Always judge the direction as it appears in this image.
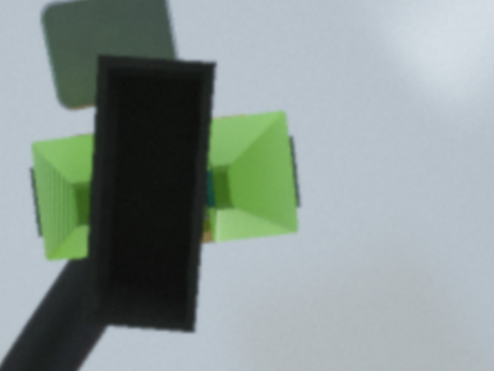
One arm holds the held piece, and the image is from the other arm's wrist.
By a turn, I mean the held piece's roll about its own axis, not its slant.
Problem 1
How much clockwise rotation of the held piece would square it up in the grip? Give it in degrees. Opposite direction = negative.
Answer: -11
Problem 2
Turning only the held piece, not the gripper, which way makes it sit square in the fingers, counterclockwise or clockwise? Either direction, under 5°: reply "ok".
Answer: Counterclockwise
